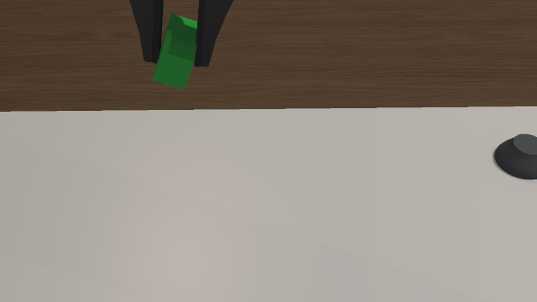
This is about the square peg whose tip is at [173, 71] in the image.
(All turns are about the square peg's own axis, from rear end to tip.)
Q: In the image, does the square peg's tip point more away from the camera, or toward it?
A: toward
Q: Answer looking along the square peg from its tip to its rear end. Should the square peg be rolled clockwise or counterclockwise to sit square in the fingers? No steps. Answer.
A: counterclockwise
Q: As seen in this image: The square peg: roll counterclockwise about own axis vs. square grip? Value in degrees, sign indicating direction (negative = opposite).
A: -13.3
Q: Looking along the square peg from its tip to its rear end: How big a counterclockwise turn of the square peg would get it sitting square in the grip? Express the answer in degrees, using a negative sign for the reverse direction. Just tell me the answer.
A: +13.3
